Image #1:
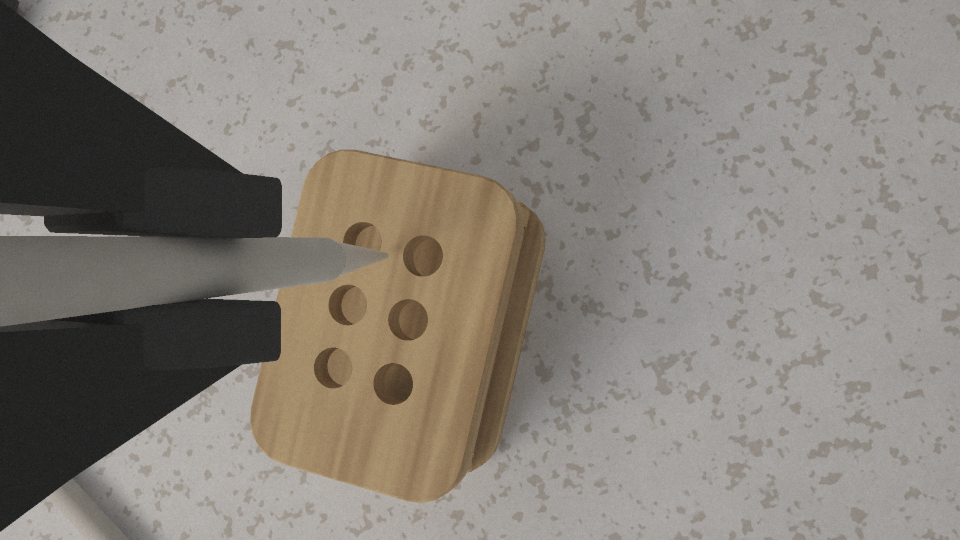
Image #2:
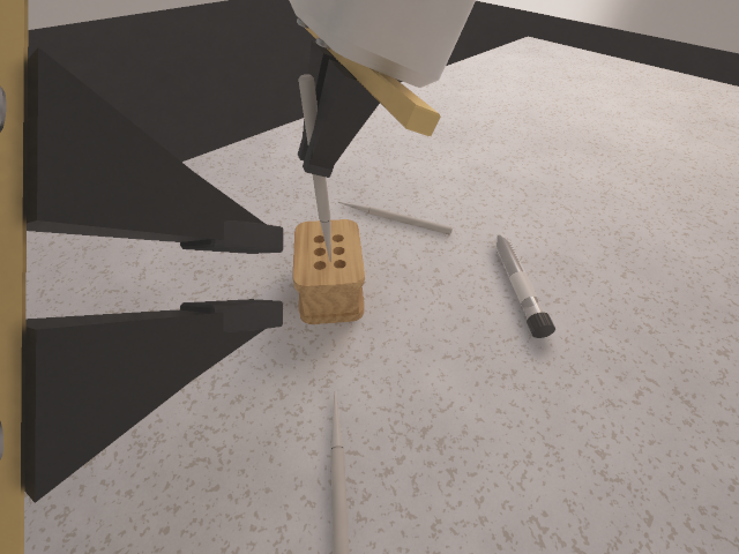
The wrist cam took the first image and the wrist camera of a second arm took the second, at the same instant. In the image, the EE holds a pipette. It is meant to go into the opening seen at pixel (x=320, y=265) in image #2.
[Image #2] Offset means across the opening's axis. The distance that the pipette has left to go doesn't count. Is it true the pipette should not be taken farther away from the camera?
Yes
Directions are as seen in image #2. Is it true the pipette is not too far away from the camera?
No
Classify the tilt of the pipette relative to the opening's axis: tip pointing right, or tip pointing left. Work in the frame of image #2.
right
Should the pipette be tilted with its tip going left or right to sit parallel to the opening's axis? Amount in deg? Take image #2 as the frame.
left, 2.2 deg
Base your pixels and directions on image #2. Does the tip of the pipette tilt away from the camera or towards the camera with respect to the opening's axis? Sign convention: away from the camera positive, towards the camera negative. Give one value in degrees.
-5.0
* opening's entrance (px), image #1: (422, 255)
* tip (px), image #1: (385, 255)
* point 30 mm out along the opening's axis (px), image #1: (359, 238)
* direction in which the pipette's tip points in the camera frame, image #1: [0.18, -0.04, 0.98]
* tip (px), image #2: (330, 261)
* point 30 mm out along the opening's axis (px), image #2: (315, 221)
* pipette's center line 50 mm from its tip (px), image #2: (319, 175)
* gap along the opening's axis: 1 mm
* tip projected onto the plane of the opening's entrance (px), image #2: (330, 263)
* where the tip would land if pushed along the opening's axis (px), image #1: (387, 256)
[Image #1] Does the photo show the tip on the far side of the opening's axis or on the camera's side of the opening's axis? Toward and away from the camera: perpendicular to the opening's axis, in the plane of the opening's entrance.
far side
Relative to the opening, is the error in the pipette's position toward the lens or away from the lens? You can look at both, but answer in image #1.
Away from the lens
